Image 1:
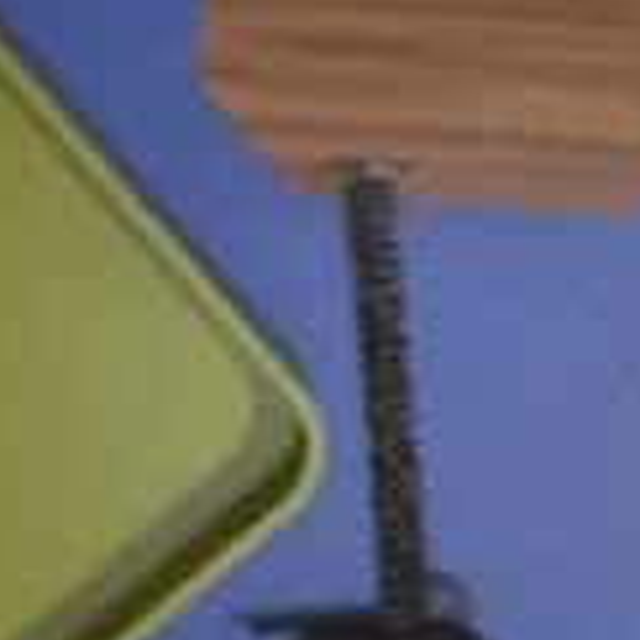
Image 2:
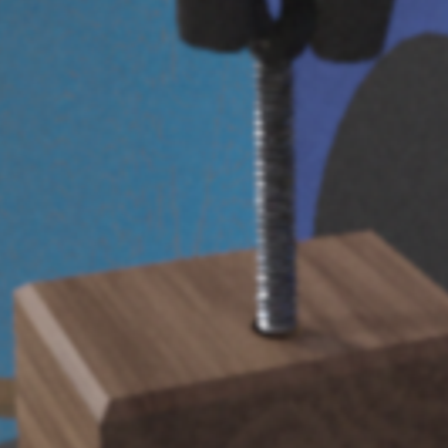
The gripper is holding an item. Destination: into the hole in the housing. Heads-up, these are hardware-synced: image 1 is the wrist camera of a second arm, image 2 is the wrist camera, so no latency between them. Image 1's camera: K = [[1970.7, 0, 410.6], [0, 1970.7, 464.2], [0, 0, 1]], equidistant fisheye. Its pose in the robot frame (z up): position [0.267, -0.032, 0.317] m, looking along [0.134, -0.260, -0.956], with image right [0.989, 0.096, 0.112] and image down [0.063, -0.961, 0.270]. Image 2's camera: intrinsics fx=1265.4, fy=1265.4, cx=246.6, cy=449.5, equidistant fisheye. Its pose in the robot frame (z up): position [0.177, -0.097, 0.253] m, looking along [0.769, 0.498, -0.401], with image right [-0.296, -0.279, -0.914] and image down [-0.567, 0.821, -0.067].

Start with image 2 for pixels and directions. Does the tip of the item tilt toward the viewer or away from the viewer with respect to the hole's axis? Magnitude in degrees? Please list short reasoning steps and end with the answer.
If it were straight, the item would be seen about 61° from end-on
It's seen about 68° from end-on
Its tail end leans 68 - 61 = 7° away from the viewer, so its tip points toward the viewer
=> 7° toward
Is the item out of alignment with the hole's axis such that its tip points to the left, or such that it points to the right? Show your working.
Tip at [278, 325]
30 mm back along its center line: [273, 22]
If it were straight, that would be at [306, 32]
The difference has a component of 34.3 px to the left
At about 11.19 px/mm, that's 34.3 / 11.19 = 3.1 mm
Its tail end leans asin(3.1 / 30) = 6° that way, so its tip points to the right
=> Right
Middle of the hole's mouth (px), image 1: [374, 164]
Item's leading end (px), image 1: [369, 171]
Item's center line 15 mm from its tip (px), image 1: [390, 424]
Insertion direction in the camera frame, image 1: [0.07, -1.00, -0.04]
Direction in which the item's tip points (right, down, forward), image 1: [-0.08, -1.00, -0.01]
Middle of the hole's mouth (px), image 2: [277, 327]
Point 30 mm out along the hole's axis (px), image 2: [304, 35]
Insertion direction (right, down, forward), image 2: [-0.07, 0.82, 0.57]
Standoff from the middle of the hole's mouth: 0.4 mm
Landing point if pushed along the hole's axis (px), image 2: [278, 329]
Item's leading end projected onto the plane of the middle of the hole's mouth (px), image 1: [369, 164]
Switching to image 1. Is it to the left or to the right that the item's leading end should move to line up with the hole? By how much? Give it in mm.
0.3 mm right
